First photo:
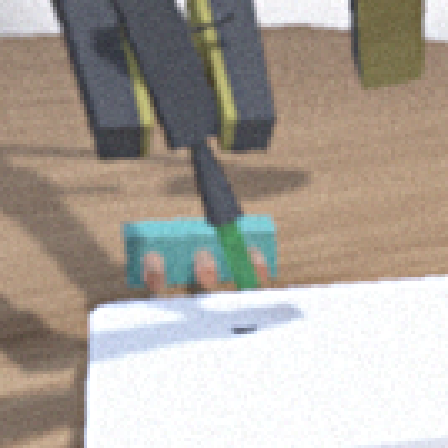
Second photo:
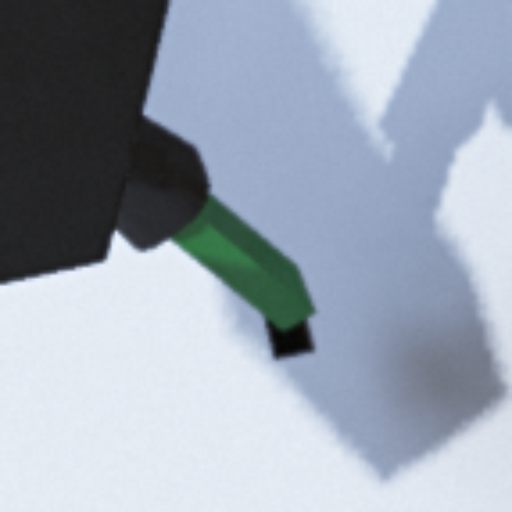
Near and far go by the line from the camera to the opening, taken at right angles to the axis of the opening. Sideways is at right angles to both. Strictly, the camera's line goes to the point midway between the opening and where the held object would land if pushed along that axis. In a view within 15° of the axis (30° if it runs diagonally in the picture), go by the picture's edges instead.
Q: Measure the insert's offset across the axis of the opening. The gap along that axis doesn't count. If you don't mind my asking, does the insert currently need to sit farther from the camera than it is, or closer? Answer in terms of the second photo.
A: farther

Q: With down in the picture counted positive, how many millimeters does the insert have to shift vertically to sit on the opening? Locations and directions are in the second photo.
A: 1.5 mm

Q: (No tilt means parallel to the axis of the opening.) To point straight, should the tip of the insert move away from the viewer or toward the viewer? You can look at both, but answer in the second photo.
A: away

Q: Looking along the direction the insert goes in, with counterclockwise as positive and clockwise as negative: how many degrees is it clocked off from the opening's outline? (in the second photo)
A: 14°

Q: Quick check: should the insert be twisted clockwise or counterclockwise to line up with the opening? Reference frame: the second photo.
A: clockwise

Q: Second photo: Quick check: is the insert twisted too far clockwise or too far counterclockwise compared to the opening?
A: counterclockwise

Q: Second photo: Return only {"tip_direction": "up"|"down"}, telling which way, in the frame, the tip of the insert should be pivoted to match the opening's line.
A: {"tip_direction": "up"}

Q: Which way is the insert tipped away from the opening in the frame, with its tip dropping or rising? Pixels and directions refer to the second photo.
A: dropping

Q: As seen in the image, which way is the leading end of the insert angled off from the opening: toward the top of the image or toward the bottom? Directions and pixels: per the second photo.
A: bottom
